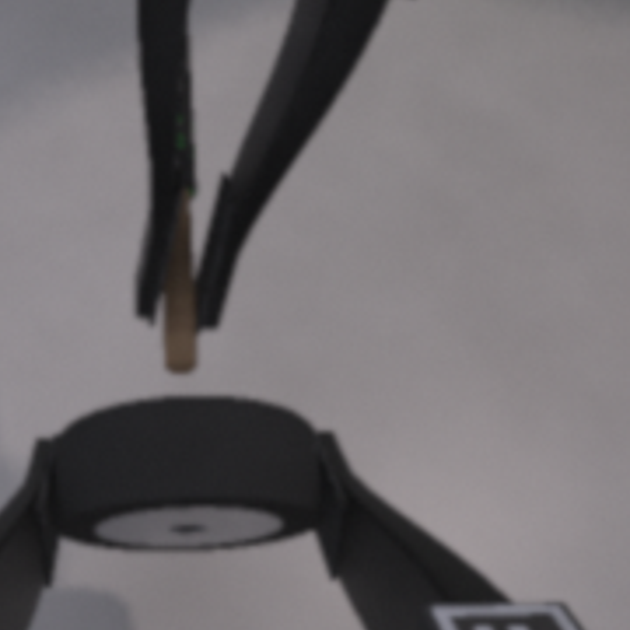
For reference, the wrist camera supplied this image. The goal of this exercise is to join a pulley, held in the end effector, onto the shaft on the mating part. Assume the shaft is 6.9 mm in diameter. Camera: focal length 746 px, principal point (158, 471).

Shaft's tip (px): (181, 369)
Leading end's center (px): (185, 441)
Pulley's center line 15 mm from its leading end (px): (187, 516)
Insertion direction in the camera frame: [-0.03, -0.96, 0.27]
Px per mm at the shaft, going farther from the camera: 2.0
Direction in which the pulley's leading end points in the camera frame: [-0.03, -0.96, 0.27]
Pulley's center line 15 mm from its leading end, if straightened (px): (187, 516)
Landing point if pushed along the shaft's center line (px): (182, 369)
